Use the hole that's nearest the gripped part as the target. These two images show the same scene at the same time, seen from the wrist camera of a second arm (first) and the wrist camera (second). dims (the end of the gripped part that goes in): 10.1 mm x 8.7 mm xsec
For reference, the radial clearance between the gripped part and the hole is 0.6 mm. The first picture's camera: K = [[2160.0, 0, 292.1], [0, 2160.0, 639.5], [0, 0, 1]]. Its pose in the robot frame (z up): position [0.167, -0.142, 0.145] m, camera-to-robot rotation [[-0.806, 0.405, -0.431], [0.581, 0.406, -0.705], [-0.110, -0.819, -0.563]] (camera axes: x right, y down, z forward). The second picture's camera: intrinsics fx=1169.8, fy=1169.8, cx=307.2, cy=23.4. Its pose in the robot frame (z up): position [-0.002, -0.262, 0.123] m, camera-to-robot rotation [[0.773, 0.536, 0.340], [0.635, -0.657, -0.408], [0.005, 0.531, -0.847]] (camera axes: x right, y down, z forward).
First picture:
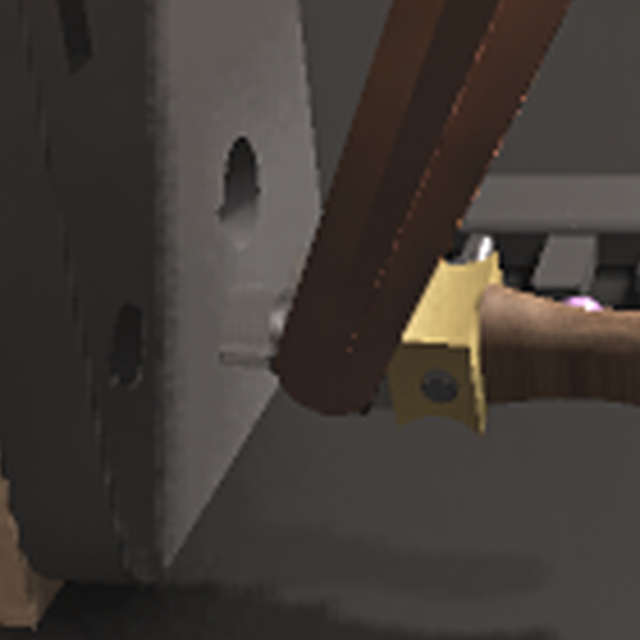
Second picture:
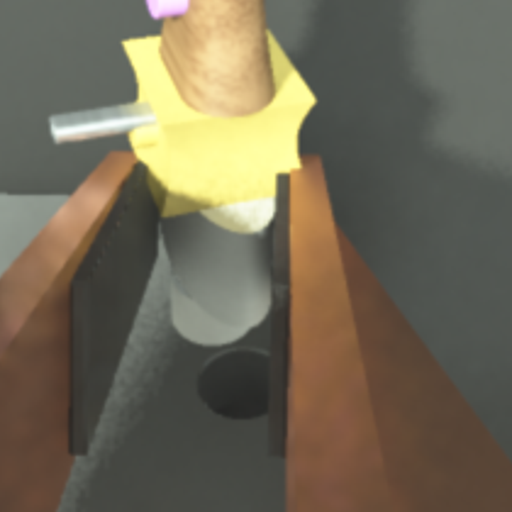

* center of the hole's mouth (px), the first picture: (129, 345)
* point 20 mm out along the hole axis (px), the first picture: (291, 351)
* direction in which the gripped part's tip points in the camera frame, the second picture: [-0.05, 0.87, 0.49]
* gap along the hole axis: 12.2 mm
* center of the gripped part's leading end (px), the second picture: (213, 317)
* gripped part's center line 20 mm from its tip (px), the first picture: (398, 336)
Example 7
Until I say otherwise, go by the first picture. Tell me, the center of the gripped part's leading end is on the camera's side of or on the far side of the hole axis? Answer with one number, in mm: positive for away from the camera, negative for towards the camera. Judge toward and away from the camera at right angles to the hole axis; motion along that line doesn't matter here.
+1.8
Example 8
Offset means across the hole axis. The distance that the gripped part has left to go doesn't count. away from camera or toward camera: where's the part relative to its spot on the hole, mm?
away from camera, 1.8 mm
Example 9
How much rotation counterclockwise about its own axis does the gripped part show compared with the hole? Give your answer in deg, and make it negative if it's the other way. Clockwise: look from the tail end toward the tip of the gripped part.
+20
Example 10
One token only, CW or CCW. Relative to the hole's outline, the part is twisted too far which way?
CCW
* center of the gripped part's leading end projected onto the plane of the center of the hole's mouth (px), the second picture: (214, 395)
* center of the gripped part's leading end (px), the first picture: (233, 321)
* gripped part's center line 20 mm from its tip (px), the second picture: (214, 162)
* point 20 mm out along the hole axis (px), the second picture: (242, 249)
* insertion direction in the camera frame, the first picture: [-0.95, -0.07, 0.30]
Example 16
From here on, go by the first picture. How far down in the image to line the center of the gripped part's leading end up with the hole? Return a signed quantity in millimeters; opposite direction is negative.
+3.2
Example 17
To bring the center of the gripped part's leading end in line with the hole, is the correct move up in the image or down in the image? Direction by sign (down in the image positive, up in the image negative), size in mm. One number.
+3.2
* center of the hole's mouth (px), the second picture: (242, 381)
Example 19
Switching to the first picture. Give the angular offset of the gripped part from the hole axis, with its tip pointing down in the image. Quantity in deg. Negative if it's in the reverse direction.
-3
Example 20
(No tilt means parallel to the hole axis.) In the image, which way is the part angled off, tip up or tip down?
Tip up
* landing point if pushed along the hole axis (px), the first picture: (135, 318)
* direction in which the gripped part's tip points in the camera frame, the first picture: [-0.95, -0.13, 0.28]
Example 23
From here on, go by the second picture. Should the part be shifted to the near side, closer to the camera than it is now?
No
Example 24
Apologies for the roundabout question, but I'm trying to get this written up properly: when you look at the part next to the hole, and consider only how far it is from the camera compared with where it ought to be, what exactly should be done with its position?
Move it farther from the camera
